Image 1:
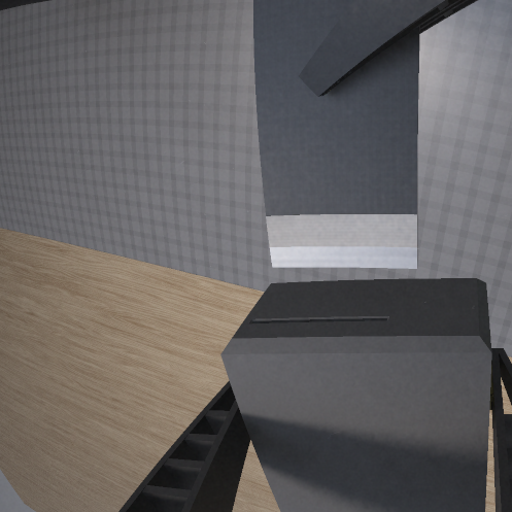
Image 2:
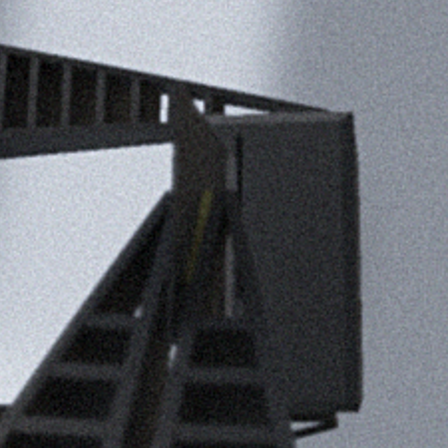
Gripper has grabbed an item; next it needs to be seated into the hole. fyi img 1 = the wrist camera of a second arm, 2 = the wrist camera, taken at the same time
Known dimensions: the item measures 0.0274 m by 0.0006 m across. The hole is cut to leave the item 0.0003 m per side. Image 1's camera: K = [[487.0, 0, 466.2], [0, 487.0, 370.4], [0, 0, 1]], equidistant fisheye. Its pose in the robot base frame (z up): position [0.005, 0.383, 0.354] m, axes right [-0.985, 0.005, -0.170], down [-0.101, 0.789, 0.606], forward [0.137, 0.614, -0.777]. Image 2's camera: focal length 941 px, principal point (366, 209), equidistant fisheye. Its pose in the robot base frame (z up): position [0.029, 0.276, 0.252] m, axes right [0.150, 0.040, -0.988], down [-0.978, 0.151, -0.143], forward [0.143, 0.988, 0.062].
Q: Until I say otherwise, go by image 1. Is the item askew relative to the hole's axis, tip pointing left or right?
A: Left

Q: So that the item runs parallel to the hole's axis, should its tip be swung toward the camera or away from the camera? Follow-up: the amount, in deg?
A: 1° away

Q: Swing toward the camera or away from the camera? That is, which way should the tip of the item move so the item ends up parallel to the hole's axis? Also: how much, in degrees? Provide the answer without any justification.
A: 1° away

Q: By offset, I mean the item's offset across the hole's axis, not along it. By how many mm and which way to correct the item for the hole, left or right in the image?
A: 6 mm left

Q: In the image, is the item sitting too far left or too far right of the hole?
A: Right

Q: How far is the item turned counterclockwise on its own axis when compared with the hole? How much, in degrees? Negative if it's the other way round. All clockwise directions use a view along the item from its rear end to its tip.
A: -1

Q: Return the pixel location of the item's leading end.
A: (342, 266)

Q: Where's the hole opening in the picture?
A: (316, 319)

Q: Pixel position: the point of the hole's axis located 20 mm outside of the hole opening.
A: (300, 221)

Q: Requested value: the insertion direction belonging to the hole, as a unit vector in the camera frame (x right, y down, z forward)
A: [0.00, 0.80, 0.59]

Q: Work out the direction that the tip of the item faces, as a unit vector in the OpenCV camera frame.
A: [-0.04, 0.83, 0.56]

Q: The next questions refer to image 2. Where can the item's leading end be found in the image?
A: (232, 247)

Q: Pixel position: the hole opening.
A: (239, 215)

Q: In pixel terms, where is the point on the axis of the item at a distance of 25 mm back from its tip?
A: (210, 233)

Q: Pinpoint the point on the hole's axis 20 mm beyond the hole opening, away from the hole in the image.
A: (220, 196)

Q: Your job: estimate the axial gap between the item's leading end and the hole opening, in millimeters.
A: 11

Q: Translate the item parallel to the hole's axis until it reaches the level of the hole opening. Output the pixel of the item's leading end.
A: (242, 254)

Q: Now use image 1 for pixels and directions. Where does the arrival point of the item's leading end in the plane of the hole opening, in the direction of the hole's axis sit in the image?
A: (349, 318)
